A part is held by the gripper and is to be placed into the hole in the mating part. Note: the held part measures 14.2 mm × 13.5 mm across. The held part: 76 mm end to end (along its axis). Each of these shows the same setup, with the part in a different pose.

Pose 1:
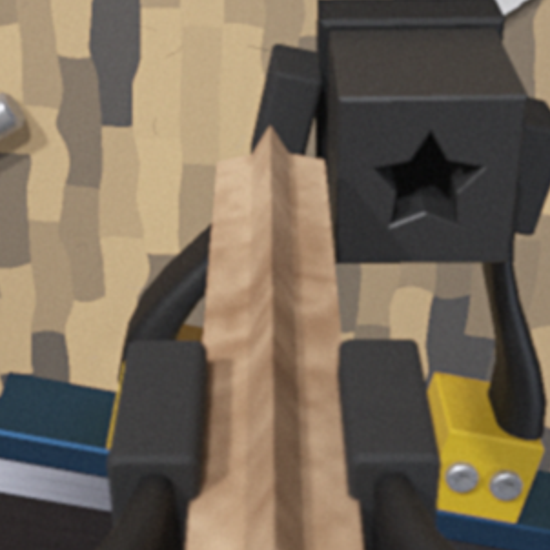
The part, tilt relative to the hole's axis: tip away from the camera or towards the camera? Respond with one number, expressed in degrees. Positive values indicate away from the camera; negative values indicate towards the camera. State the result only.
0

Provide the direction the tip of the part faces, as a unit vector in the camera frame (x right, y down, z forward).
[0.01, -0.53, 0.85]

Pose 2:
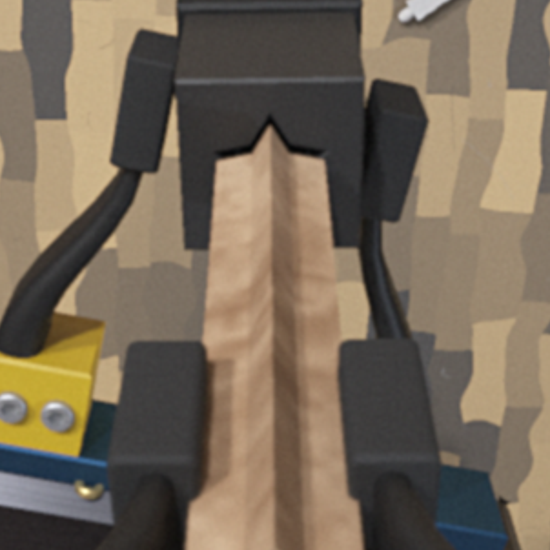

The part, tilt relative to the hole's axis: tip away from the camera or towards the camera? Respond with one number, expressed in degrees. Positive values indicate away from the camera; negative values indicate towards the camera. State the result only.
0

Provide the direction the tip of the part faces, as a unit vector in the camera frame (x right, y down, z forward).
[0.01, -0.53, 0.85]

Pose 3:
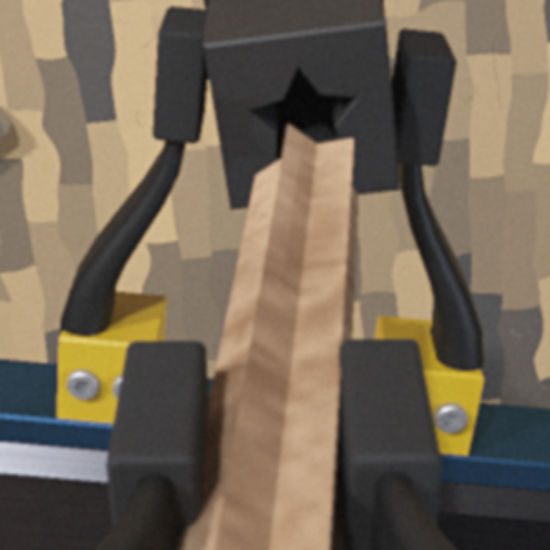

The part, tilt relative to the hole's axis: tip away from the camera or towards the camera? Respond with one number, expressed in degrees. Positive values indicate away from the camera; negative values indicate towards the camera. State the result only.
-1

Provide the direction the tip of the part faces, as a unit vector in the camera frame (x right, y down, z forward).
[0.10, -0.55, 0.83]

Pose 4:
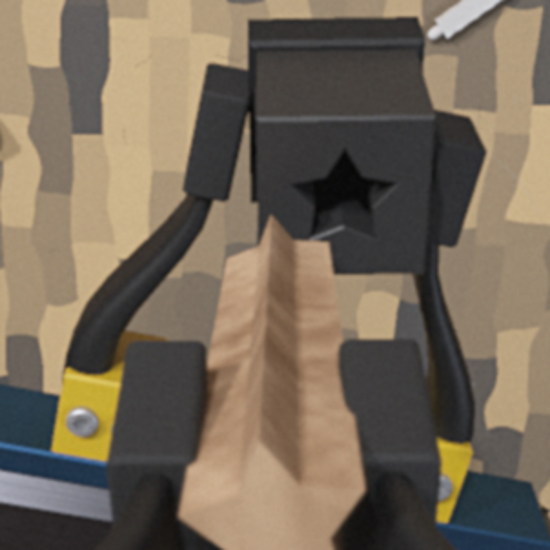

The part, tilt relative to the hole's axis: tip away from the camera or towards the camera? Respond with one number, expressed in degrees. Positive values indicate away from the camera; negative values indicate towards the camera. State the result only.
16

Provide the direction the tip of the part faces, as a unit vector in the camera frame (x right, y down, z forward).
[0.03, -0.28, 0.96]

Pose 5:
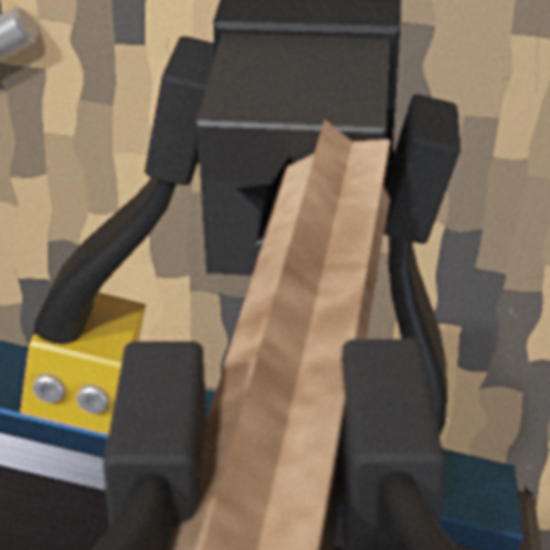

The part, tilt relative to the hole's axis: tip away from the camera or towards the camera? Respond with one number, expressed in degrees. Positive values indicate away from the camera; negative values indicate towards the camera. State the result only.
5

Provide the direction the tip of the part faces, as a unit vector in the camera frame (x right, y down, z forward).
[0.18, -0.55, 0.82]
